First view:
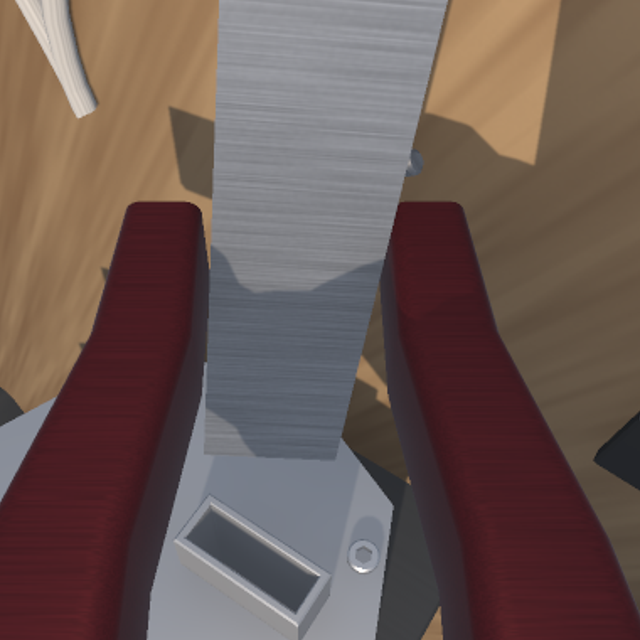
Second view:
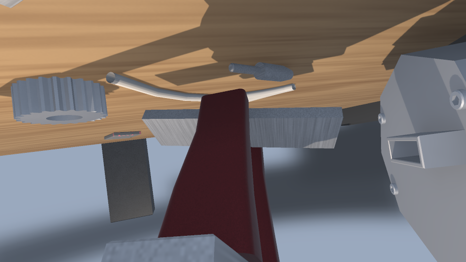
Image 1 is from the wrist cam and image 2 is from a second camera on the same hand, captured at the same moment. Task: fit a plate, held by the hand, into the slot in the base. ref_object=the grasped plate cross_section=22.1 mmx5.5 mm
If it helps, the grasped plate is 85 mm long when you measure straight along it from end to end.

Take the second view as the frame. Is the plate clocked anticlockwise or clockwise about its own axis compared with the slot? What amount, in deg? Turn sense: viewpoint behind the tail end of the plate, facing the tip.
anticlockwise, 33.7°
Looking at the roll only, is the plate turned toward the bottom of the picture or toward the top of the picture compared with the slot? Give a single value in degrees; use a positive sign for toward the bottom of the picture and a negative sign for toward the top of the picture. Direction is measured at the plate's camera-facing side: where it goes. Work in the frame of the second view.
-33.7
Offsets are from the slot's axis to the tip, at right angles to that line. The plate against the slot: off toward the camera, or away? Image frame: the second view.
away
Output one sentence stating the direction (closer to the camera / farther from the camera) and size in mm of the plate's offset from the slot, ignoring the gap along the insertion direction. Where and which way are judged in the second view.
The plate is 3.2 mm farther from the camera.
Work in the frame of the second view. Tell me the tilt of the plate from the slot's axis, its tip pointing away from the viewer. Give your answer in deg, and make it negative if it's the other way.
0.9
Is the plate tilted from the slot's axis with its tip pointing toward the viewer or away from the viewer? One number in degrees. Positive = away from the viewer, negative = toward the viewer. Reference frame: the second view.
0.9
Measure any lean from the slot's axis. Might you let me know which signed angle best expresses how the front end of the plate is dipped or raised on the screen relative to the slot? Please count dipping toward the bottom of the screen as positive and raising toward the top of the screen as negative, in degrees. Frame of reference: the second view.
+9.0°
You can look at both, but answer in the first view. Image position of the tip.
(270, 444)
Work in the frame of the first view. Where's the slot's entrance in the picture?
(251, 556)
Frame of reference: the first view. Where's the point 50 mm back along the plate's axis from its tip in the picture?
(299, 230)
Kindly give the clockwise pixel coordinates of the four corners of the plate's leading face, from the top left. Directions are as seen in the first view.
(205, 427), (333, 434), (335, 461), (203, 455)
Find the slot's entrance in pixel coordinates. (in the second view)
(402, 150)
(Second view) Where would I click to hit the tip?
(337, 129)
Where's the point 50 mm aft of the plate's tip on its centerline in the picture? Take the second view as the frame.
(223, 128)
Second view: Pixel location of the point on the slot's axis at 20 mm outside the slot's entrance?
(347, 157)
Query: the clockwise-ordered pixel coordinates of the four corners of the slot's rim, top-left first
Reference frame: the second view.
(388, 141), (416, 140), (420, 163), (391, 158)
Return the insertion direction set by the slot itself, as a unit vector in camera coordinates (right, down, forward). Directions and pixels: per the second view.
[0.97, -0.15, -0.21]
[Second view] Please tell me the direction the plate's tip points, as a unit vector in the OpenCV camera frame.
[0.98, 0.01, -0.20]
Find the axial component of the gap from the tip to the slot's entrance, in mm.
21.3 mm
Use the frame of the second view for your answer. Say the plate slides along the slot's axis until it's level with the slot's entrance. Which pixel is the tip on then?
(393, 121)
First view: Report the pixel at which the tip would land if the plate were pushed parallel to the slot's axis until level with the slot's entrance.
(272, 493)
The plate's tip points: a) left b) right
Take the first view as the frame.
a
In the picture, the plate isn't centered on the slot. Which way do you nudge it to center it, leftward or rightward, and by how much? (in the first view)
Leftward, 4.9 mm
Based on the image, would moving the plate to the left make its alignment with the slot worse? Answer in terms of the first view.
No
